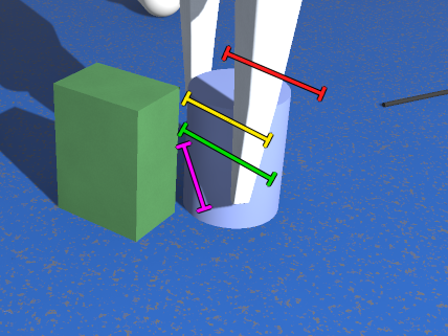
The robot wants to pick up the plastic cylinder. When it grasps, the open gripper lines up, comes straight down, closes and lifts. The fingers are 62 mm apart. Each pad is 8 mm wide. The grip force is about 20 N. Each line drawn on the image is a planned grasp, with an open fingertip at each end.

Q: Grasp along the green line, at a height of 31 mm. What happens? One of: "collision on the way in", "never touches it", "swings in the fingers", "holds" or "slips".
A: holds
